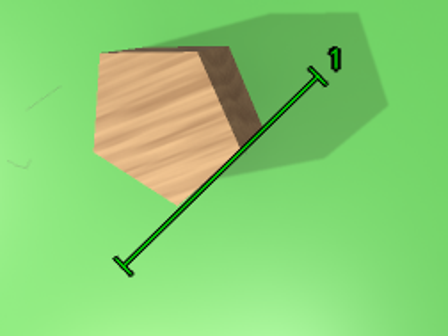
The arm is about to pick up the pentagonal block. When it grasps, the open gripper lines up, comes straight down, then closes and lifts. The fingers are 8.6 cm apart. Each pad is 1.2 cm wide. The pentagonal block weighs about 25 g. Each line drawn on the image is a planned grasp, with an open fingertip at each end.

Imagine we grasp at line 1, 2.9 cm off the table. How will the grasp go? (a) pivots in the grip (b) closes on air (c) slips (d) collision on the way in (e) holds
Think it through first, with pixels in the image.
Open fingertips: [123, 266] and [317, 76]
Way in: clear.
The fingers overlap it by 0.7 cm from their tips.
Width at the pads: 2.8 cm
Once gripped, the pads press on it about 20° from head-on.
Weight: about 25 g
Center of mass: [181, 116], 1.7 cm horizontally from the middle of where it's gripped
The pads can hold that.
Answer: e
